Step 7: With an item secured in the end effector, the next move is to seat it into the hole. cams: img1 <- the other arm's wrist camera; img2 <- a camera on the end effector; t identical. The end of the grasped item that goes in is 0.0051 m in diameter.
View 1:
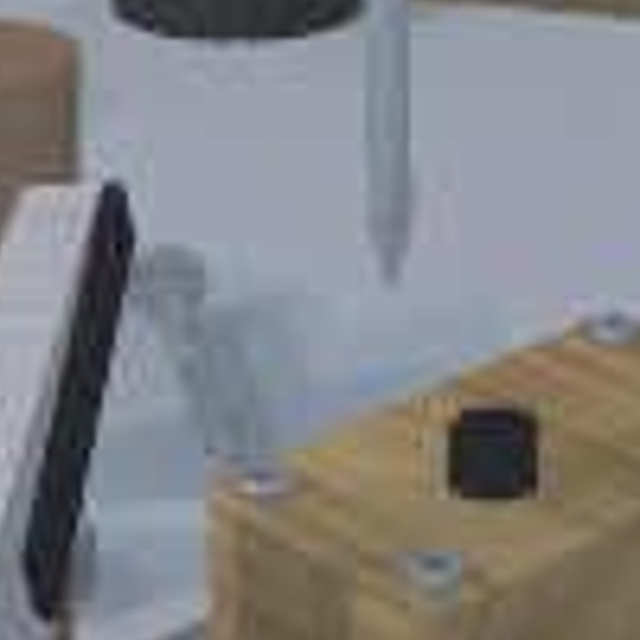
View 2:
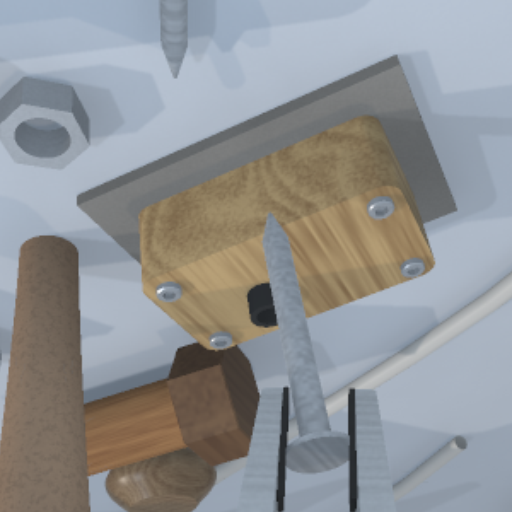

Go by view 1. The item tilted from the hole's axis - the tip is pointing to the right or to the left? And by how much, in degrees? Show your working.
Tip at (390, 287)
30 mm back along its center line: (386, 34)
If it were straight, that would be at (390, 40)
The difference has a component of 4.9 px to the left
At about 9.0 px/mm, that's 4.9 / 9.0 = 0.5 mm
Its rear end leans asin(0.5 / 30) = 1° that way, so its tip points to the right
Answer: right, 1 degree
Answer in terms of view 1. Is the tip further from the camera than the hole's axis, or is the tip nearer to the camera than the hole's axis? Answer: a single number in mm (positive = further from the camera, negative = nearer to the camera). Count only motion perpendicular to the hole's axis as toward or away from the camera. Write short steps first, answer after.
View 1: tip at (390, 287), hole at (494, 425)
View 2: tip at (269, 213), hole at (269, 316)
Let g be the gap along the axis, d the offset away from view 1's camera, and s the offset to the right in view 1
s ≈ -11.3 mm
In view 1 it looks 15.6 mm out along the axis: 0.89 g + 0.45 d + 0.01 s = 15.6
In view 2 it looks -20.0 mm out along the axis: 0.83 g - 0.52 d + 0.22 s = -20.0
Solving: g = 0.3 mm, d = 34.2 mm
Answer: 34.2
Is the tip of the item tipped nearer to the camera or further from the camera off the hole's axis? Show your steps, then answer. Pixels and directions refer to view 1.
If it were straight, the item would be seen about 66° from end-on
It's seen about 71° from end-on
Its rear end leans 71 - 66 = 5° further from the camera, so its tip points nearer to the camera
Answer: nearer
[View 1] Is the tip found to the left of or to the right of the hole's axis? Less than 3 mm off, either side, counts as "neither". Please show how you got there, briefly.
Tip at (390, 287), hole at (494, 425)
Gap along the axis ≈ 0.2 mm
Pushed straight in, it lands at (390, 289)
Its miss has a component of 104.5 px to the left
Scale that way ≈ 9.23 px/mm
Offset = 104.5 / 9.23 = 11.3 mm
Answer: left
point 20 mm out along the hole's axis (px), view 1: (496, 246)
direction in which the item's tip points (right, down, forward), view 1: [-0.01, 0.98, 0.21]
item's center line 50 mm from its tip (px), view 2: (314, 429)
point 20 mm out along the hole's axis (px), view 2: (281, 389)
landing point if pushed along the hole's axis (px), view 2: (269, 213)
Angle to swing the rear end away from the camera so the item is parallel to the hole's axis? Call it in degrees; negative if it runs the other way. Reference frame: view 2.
5
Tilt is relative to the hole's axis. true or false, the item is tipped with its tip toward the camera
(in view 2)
false
